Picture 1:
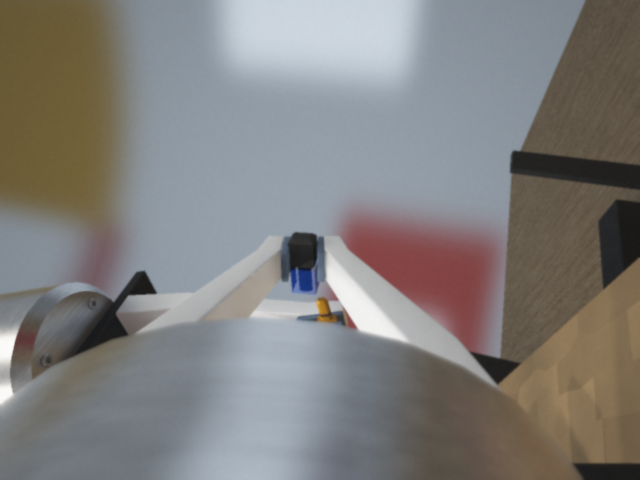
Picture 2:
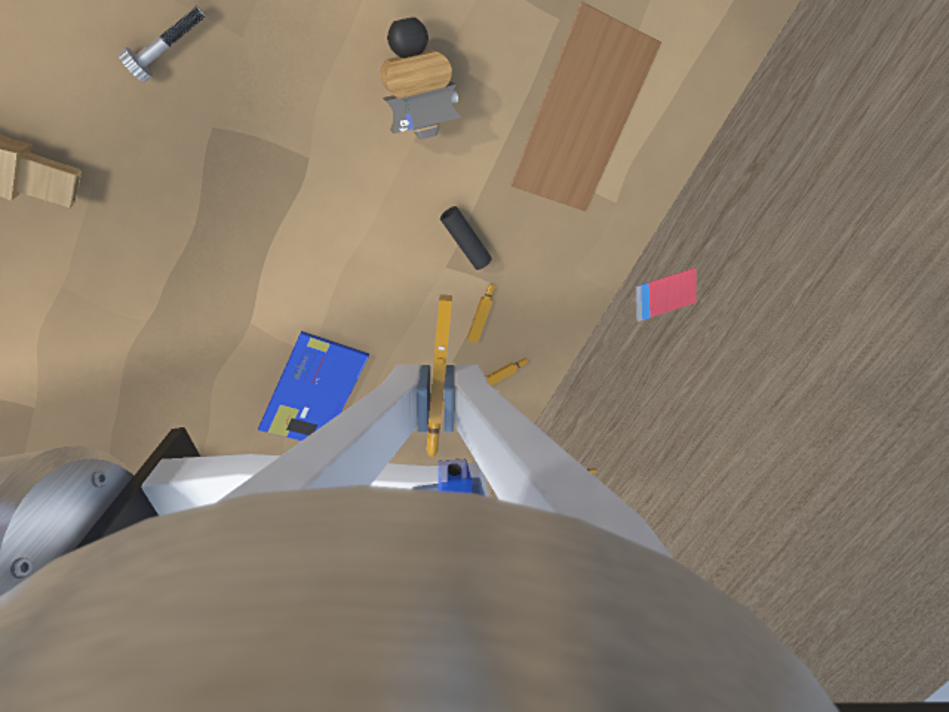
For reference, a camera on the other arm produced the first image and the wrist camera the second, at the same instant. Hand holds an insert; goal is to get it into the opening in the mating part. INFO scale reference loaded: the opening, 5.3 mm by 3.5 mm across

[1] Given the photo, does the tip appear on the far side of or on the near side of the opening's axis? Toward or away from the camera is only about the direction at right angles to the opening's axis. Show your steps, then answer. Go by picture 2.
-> Picture 2: tip at (431, 453), opening at (454, 469)
Picture 1: tip at (321, 299), opening at (306, 288)
Let g be the gap along the axis, d the offset away from picture 2's camera, and s the offset to the right in picture 2
s ≈ -5.8 mm
In picture 2 it looks 4.1 mm out along the axis: 0.8 g + 0.6 d + 0.01 s = 4.1
In picture 1 it looks 5.4 mm across the axis (right is positive): 0.99 d + 0.16 s = 5.4
Solving: g = 0.4 mm, d = 6.4 mm
=> Far side
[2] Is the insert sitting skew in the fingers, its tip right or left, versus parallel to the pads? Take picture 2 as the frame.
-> Left
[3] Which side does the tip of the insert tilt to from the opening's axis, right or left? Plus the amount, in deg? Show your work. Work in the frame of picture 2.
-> Tip at (431, 453)
30 mm back along its center line: (441, 343)
If it were straight, that would be at (429, 350)
The difference has a component of 11.8 px right
At about 4.13 px/mm, that's 11.8 / 4.13 = 2.9 mm
Its back end leans asin(2.9 / 30) = 6° that way, so its tip points left
=> Left, 6 deg
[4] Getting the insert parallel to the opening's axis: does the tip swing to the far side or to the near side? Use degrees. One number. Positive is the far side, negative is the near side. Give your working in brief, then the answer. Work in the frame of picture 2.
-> Tip at (431, 453)
30 mm back along its center line: (441, 343)
If it were straight, that would be at (429, 350)
The difference has a component of 8.5 px to the far side
At about 1.76 px/mm, that's 8.5 / 1.76 = 4.8 mm
Its back end leans asin(4.8 / 30) = 9° that way, so its tip points to the near side
=> 9
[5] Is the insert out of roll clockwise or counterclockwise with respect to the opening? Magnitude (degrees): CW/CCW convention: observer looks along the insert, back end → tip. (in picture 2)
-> Clockwise, 8 deg
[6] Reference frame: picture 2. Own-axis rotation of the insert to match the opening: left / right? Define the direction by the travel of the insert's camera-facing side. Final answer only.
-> Right
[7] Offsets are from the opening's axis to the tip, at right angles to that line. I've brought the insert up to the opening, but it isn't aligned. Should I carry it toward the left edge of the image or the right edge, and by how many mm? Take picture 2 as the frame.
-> The right edge, 5.8 mm
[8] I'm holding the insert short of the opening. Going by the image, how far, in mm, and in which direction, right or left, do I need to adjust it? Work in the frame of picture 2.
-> 5.8 mm, right
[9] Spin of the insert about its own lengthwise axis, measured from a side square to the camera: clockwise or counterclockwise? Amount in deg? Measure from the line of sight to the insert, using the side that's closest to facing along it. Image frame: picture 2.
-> Unclear from this view: somewhere between 9 deg clockwise and 22 deg counterclockwise. I'd look again from closer, or from another side.
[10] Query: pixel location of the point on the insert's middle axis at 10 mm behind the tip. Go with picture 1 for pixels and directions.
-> (326, 317)
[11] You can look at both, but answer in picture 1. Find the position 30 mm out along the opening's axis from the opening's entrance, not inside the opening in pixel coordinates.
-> (310, 344)
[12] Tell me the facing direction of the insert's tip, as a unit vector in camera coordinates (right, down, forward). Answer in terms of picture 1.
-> [-0.21, -0.78, -0.59]
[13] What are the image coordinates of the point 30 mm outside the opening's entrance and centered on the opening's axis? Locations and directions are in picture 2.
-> (454, 363)
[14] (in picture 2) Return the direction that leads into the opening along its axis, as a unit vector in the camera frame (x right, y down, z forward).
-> [-0.01, 0.89, 0.46]
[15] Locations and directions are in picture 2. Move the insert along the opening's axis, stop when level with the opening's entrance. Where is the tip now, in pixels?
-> (431, 455)
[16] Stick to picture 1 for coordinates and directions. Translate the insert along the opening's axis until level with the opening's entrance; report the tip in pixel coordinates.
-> (321, 298)
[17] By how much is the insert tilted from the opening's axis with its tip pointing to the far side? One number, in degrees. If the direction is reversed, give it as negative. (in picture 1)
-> -4
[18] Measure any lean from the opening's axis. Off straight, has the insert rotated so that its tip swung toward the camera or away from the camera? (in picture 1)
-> Toward the camera
